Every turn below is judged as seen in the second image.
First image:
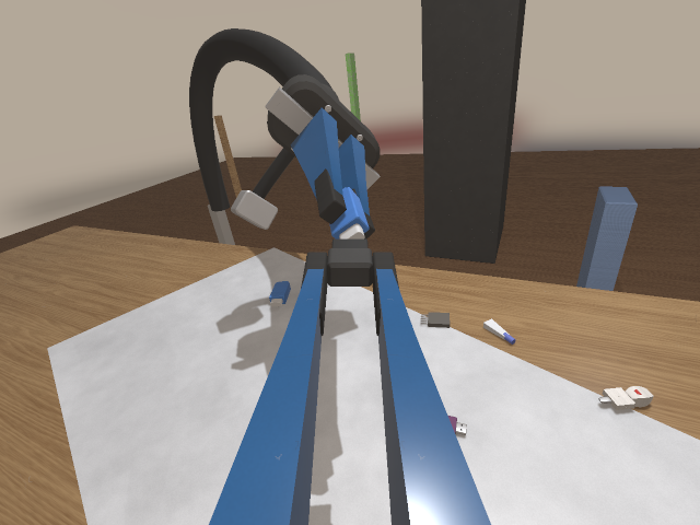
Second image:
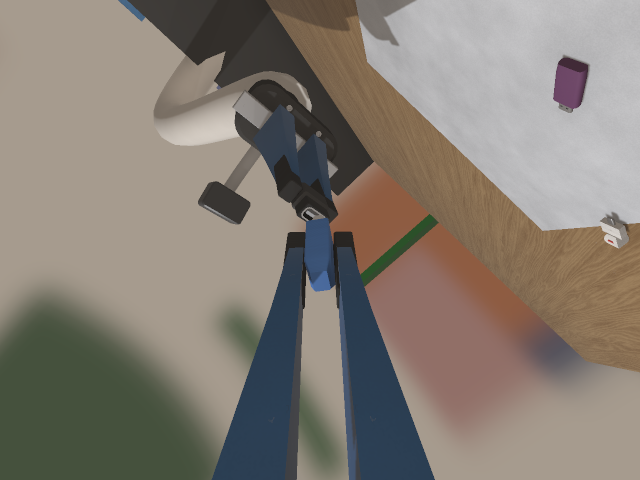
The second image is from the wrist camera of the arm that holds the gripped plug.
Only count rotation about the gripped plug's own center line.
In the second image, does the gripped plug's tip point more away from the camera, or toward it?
Away

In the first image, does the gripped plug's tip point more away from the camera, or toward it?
Toward

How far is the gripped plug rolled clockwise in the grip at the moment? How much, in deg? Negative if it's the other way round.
-10
